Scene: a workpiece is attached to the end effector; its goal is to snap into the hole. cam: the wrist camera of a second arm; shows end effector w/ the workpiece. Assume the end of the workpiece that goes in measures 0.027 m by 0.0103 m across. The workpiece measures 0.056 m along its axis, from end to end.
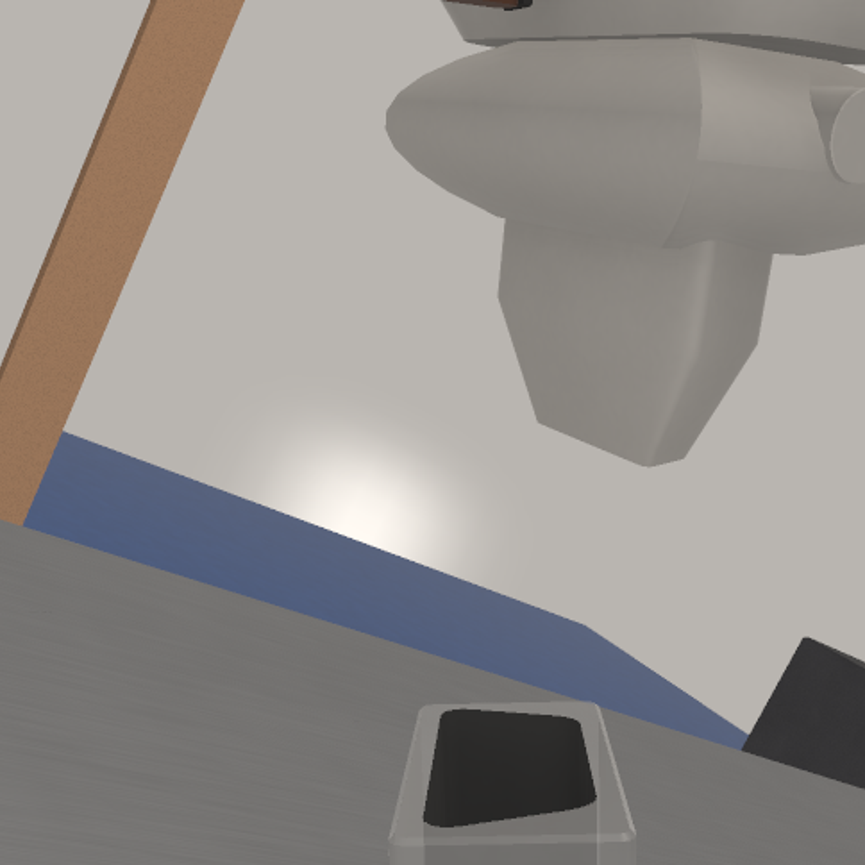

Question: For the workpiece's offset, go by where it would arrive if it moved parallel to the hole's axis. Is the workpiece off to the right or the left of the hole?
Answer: It's off to the right.
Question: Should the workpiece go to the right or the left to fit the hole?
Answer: It should go to the left.
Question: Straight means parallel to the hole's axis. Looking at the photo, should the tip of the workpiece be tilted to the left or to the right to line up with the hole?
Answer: To the right.
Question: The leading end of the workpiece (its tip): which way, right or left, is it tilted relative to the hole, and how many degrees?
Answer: Left, 7.5°
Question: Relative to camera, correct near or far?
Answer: Near
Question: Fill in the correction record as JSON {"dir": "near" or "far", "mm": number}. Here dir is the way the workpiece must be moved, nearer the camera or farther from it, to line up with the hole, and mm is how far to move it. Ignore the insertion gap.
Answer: {"dir": "near", "mm": 18}
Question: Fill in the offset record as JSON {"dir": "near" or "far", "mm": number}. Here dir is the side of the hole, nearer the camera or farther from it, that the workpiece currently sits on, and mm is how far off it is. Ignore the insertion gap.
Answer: {"dir": "far", "mm": 18}
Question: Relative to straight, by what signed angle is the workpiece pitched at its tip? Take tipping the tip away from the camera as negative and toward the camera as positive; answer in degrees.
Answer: -9.0°
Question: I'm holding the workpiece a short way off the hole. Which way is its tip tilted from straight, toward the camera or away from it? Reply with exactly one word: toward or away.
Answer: away
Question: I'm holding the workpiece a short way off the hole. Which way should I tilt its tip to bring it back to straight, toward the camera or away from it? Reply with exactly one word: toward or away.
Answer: toward
